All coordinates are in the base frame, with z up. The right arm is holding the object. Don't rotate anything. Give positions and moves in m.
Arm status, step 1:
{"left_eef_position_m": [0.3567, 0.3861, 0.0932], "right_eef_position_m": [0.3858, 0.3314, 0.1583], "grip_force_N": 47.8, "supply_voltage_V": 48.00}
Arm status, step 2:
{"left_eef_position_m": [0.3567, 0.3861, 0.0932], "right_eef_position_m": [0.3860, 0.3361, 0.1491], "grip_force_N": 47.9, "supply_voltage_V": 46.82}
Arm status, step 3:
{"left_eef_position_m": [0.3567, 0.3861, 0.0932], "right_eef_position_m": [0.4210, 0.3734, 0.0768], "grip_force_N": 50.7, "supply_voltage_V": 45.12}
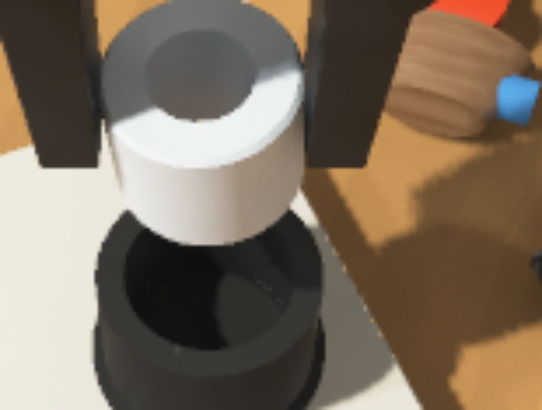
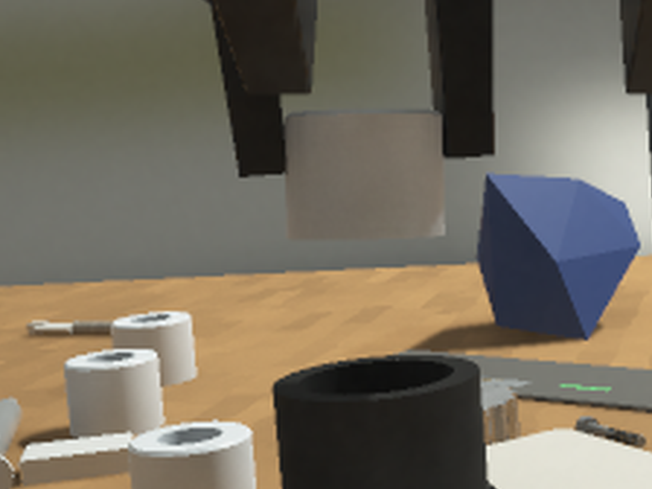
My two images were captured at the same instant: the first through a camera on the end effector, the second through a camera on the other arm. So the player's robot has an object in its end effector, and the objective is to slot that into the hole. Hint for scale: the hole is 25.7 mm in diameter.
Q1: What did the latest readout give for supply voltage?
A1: 45.12 V

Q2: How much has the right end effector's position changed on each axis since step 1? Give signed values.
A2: [0.0352, 0.0420, -0.0815]

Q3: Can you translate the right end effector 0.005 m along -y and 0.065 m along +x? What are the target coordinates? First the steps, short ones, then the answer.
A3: Now at [0.4210, 0.3734, 0.0768]
Move by [0.0650, -0.0050, 0.0000]
x: 0.4210 + 0.0650 = 0.4860
y: 0.3734 - 0.0050 = 0.3684
z: 0.0768 + 0.0000 = 0.0768
Answer: [0.4860, 0.3684, 0.0768]

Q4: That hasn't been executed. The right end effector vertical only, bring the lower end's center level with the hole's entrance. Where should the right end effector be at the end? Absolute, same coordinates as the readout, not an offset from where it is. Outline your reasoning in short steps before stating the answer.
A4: Now at [0.4210, 0.3734, 0.0768]
Move by [0.0000, 0.0000, -0.0236]
x: 0.4210 + 0.0000 = 0.4210
y: 0.3734 + 0.0000 = 0.3734
z: 0.0768 - 0.0236 = 0.0532
Answer: [0.4210, 0.3734, 0.0532]
